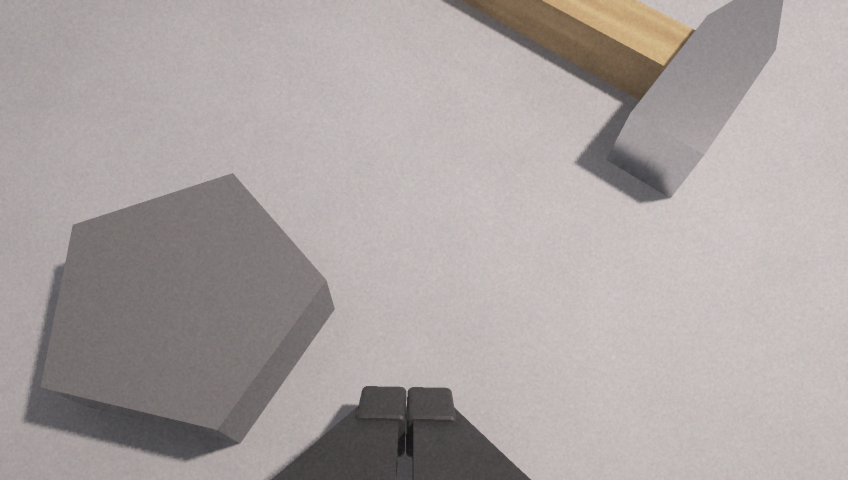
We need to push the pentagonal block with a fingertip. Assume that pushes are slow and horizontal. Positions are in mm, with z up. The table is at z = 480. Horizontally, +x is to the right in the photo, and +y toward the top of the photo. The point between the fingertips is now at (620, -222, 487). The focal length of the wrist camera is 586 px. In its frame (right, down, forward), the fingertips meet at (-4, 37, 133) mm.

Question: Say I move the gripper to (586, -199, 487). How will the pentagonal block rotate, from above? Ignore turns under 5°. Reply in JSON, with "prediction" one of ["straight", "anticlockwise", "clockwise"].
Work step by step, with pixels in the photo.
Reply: The push goes from (406, 405) to (267, 306).
In the photo, it goes mostly left.
The center of mass is at (193, 306).
The push's line passes above the center of mass.
Pushing left, above the center of mass, turns it counterclockwise.
Answer: {"prediction": "anticlockwise"}

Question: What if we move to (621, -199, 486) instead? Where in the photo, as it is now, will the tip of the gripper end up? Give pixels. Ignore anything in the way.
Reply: (412, 309)
